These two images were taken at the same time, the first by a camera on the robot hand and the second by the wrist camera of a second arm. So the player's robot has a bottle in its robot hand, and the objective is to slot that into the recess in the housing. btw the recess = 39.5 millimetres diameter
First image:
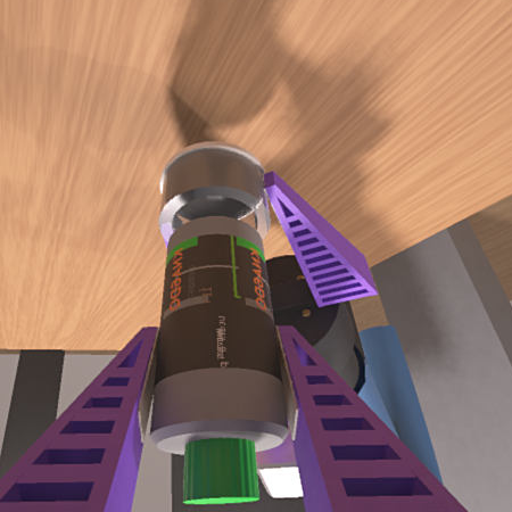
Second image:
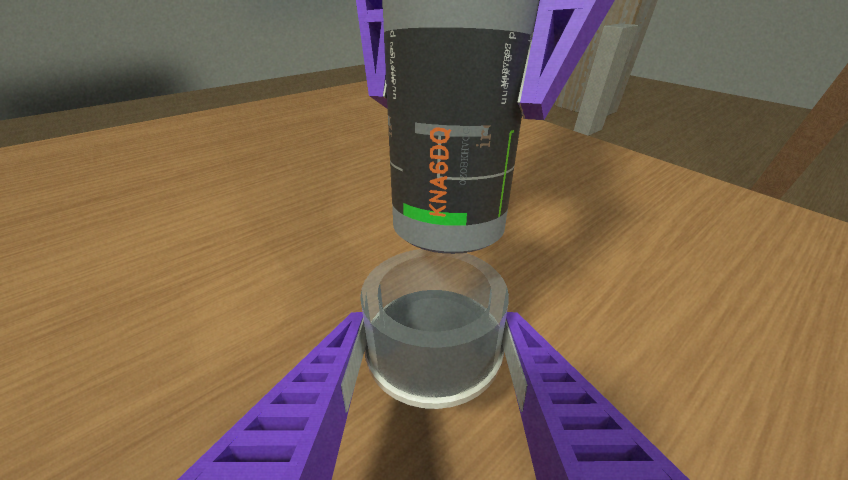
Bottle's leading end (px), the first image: (215, 245)
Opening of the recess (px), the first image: (214, 226)
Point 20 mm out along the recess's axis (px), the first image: (215, 263)
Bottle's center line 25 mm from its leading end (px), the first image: (216, 300)
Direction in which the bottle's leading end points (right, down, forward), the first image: [-0.03, -0.76, 0.65]
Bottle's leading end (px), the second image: (448, 227)
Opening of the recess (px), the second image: (434, 287)
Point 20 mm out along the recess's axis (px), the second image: (435, 238)
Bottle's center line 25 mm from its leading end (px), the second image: (452, 155)
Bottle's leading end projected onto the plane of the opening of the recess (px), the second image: (447, 270)
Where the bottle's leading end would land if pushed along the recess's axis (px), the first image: (214, 210)
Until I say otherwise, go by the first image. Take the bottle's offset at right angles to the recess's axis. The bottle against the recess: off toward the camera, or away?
toward the camera
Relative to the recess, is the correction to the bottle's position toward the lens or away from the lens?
Away from the lens
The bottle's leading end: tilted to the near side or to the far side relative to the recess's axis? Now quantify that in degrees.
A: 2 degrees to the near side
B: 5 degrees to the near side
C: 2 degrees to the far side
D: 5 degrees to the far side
C
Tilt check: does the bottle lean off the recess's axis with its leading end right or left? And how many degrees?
0 degrees
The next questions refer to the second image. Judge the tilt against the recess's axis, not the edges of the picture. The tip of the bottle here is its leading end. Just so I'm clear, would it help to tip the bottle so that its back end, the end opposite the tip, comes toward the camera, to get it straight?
Yes
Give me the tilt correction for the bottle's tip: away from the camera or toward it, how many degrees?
Away from the camera, 2°
